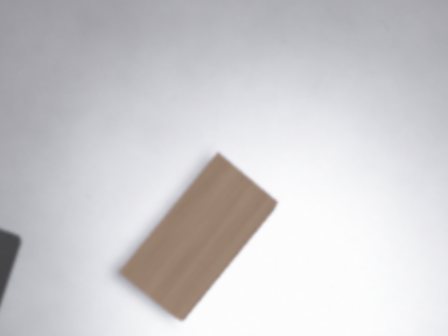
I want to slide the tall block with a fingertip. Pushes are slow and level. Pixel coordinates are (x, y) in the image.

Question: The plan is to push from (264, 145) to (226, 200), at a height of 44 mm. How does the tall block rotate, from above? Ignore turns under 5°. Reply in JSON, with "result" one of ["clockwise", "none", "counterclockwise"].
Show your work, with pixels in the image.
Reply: In the image, it goes mostly down.
The center of mass is at (200, 240).
The push's line passes through the center of mass.
Pushing down, through the center of mass, slides it with almost no turn.
Answer: {"result": "none"}
